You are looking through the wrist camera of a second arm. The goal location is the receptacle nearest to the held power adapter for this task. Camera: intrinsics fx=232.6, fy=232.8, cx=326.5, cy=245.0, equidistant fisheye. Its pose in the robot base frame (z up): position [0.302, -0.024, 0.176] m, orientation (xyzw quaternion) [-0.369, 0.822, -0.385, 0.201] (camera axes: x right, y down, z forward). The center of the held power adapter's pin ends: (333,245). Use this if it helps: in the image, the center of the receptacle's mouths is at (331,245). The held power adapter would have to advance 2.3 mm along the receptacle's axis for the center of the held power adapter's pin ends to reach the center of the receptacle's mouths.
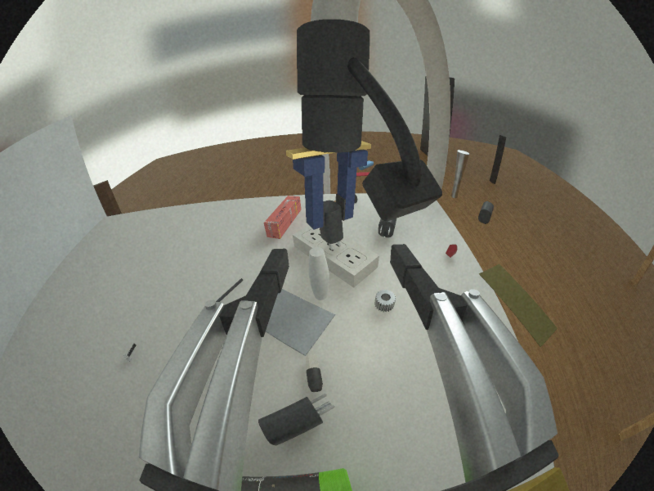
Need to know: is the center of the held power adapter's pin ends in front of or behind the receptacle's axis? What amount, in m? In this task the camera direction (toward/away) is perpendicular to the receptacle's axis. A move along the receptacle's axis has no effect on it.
Can't tell exactly from this view: somewhere between 0.0080 m in front and 0.0020 m behind. I'd look again from closer, or from another side.
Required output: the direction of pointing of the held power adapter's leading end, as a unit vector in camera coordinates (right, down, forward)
[0.11, 0.77, 0.63]
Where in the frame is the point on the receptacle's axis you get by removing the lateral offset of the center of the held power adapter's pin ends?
(331,244)
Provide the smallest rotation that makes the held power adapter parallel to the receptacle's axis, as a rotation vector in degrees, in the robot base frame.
[3, -2, 0]
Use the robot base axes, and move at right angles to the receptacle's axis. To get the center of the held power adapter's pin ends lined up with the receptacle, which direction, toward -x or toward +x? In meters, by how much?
+x, 0.0021 m
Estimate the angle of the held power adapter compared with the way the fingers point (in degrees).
7°
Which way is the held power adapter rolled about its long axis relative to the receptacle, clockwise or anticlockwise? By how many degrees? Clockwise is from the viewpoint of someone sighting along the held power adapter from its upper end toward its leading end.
Unclear from this view: probably between 35° clockwise and 3° clockwise. A closer look or another angle would help.
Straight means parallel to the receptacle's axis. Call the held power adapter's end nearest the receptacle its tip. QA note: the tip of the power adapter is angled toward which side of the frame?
Right
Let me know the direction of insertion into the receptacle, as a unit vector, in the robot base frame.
[0.00, 0.00, -1.00]
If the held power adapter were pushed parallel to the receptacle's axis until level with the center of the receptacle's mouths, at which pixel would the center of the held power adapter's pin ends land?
(333,246)
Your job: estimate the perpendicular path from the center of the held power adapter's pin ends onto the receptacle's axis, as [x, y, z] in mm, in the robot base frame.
[2.1, 0.2, 0.0]
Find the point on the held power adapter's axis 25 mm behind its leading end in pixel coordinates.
(331,230)
